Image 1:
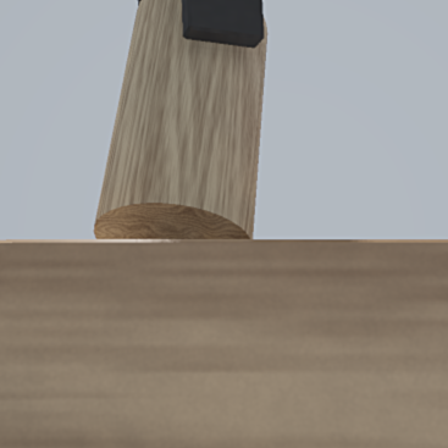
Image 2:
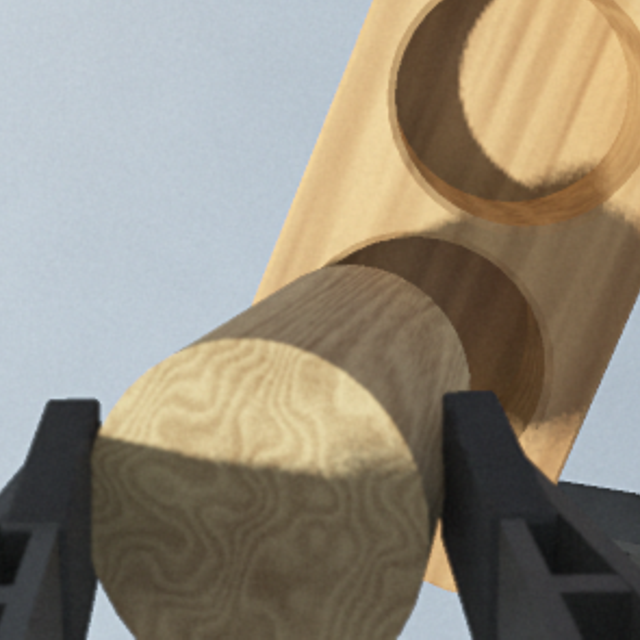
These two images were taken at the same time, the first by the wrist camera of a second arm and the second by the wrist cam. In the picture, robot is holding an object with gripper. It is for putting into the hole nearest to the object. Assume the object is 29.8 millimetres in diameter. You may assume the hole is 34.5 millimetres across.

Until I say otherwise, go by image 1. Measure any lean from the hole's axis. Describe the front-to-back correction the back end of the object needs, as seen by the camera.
Leaning toward the camera
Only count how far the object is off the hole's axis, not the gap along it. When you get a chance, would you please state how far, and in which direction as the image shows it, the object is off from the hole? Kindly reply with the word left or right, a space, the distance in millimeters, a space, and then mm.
left 2 mm
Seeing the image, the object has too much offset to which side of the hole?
The left
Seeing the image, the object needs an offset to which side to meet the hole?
The right
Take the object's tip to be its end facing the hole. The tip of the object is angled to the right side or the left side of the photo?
It is angled to the left side.
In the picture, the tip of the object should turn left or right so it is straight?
right
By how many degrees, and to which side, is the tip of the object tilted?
4° to the left
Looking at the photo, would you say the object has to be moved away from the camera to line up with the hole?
No
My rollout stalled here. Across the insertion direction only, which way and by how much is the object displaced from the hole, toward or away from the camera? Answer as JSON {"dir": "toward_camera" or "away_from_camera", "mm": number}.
{"dir": "away_from_camera", "mm": 8}
